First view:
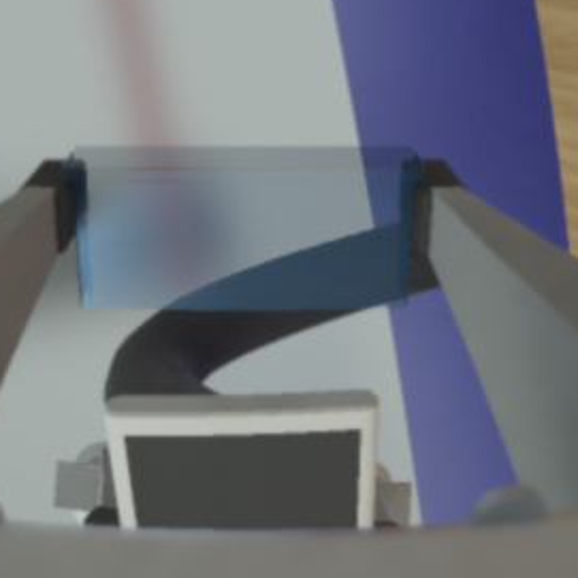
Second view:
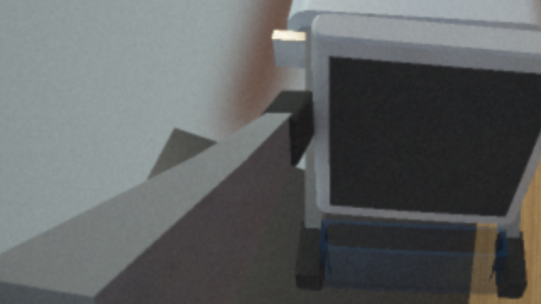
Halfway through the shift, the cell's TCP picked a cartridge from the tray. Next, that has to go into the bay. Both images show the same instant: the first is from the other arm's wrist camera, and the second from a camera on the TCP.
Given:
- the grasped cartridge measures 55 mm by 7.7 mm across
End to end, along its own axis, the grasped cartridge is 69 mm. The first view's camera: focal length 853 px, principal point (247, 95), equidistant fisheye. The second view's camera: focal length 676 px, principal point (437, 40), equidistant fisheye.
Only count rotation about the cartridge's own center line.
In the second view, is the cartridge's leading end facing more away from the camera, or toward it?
Away

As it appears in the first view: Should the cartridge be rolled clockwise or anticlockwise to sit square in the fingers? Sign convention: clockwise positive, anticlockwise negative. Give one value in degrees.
0

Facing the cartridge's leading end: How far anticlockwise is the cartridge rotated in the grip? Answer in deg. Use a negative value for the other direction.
0

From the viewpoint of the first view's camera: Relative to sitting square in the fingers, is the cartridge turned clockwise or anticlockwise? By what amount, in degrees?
0 deg
